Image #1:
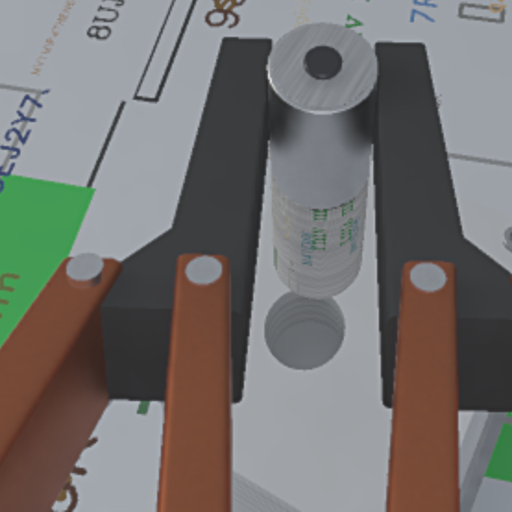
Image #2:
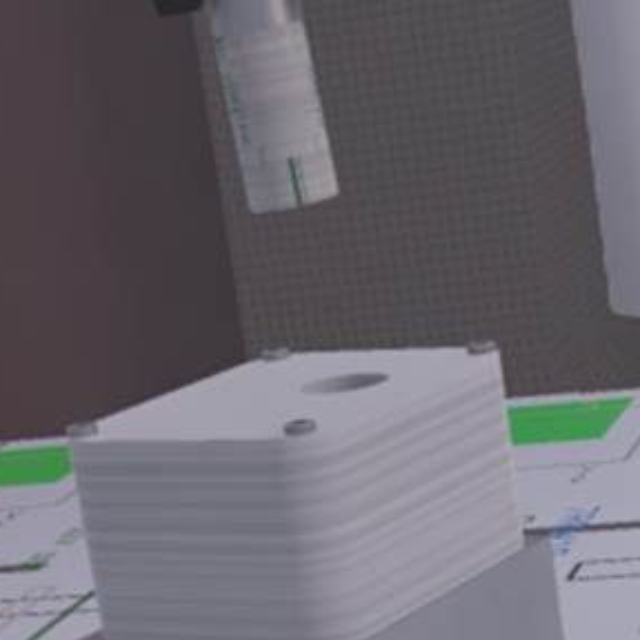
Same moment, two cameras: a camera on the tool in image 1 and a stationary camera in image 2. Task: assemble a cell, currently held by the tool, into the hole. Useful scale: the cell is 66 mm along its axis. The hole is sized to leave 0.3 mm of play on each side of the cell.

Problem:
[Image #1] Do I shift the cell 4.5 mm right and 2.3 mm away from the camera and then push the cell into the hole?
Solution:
No. That move goes the wrong way. Tilt the cell's tail end 3° left, pivoting on its lower end. Shift the cell 4.5 mm left and 2.3 mm away from the camera. Then slide it straight in.
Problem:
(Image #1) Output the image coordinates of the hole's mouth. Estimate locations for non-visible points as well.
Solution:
(304, 327)
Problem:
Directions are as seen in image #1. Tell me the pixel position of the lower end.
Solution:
(317, 256)
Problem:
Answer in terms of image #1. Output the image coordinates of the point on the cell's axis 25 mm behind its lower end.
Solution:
(319, 192)
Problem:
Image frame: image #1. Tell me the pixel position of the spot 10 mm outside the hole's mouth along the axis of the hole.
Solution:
(302, 308)
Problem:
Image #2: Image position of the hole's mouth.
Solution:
(344, 383)
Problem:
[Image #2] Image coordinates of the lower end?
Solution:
(294, 203)
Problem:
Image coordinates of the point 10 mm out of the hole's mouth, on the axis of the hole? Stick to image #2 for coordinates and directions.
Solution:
(337, 335)
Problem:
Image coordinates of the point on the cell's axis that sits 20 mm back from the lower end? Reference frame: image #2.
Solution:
(274, 105)
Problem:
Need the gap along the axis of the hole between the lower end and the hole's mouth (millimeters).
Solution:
37.6
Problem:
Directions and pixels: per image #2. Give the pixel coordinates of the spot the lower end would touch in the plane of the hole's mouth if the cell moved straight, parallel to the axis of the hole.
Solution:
(322, 384)
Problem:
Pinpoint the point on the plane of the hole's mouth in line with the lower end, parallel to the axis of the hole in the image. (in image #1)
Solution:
(325, 335)
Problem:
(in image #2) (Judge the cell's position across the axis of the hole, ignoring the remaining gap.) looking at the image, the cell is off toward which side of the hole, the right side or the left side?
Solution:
the left side
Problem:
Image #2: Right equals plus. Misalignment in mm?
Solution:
-4.5 mm
